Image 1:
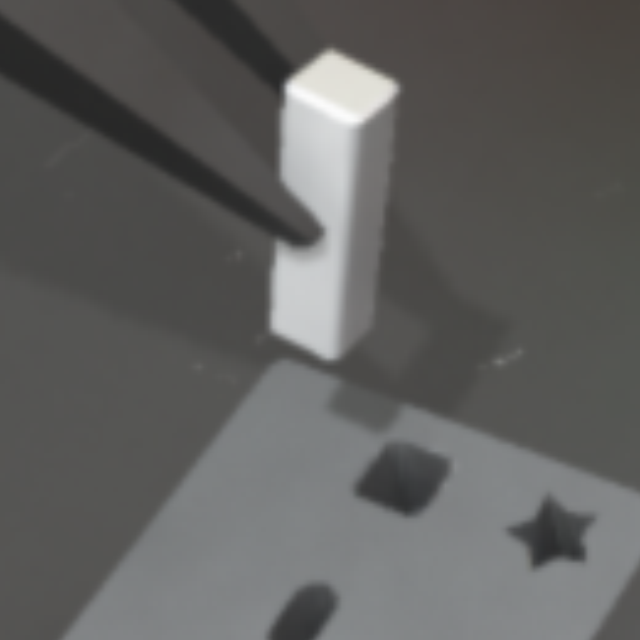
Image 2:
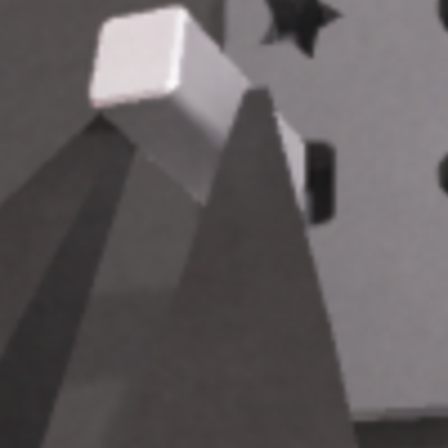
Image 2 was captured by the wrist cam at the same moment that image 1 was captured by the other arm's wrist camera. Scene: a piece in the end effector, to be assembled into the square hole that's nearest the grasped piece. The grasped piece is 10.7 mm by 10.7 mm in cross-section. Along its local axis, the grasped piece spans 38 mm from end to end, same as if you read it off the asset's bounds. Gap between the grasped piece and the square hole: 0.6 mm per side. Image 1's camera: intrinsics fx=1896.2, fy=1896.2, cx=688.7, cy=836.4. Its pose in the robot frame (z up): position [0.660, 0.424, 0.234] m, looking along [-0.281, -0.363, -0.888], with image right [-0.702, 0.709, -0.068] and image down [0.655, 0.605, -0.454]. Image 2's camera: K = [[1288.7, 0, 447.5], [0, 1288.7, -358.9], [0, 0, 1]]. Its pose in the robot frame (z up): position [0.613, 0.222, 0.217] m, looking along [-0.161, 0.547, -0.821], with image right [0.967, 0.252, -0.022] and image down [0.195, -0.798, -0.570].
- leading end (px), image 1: (321, 328)
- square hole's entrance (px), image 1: (403, 475)
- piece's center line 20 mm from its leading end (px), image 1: (332, 206)
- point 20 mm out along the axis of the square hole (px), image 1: (375, 387)
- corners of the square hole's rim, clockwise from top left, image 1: (391, 434), (457, 459), (417, 518), (350, 491)
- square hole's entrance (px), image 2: (294, 183)
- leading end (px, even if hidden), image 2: (267, 185)
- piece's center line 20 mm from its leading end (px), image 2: (203, 121)
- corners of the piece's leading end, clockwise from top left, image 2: (237, 155), (303, 144), (299, 216), (231, 227)
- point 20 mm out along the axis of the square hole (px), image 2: (277, 151)
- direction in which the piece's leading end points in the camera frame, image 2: [0.30, 0.68, 0.67]
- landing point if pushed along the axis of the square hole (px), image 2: (294, 228)
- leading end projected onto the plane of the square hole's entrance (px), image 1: (367, 461)
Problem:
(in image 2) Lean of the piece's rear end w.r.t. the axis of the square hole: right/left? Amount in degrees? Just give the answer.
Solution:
left, 16°
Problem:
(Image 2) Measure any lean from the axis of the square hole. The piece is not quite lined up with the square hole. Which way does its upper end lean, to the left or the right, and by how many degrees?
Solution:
To the left, 16°
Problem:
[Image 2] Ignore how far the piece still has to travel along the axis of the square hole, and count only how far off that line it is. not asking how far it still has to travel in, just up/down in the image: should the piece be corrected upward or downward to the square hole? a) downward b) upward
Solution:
b
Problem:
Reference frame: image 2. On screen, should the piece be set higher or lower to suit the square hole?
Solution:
higher
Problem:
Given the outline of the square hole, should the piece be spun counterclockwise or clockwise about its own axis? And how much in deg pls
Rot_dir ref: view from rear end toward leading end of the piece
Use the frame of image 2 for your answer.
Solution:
clockwise, 1°
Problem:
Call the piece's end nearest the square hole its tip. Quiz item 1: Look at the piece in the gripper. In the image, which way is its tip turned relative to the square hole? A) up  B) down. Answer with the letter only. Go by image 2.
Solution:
B
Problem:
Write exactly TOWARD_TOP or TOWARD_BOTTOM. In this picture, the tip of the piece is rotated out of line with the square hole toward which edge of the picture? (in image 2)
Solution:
TOWARD_BOTTOM
